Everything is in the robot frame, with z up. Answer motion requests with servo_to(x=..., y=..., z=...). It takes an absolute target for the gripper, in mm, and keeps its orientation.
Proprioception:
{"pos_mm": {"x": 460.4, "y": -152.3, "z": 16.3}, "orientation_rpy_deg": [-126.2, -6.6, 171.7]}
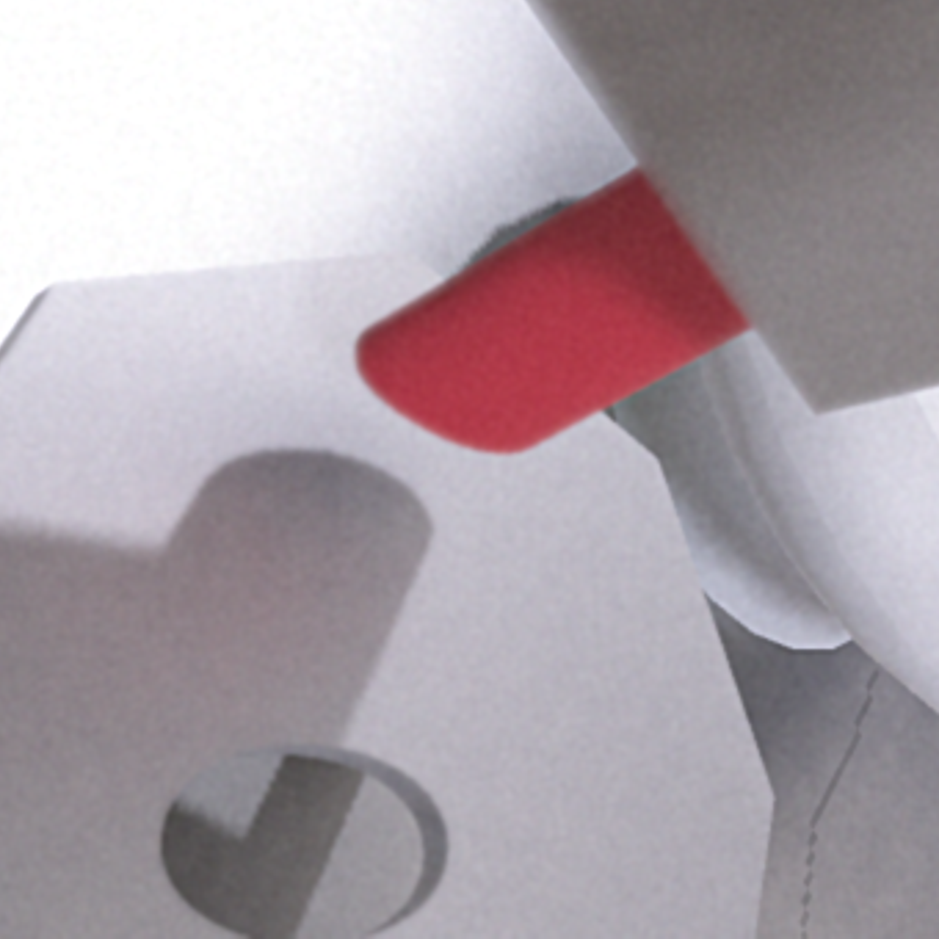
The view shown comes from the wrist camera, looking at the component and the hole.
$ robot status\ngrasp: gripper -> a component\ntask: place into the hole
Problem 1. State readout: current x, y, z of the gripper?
{"x": 460.4, "y": -152.3, "z": 16.3}
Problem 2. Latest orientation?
[-126.2, -6.6, 171.7]
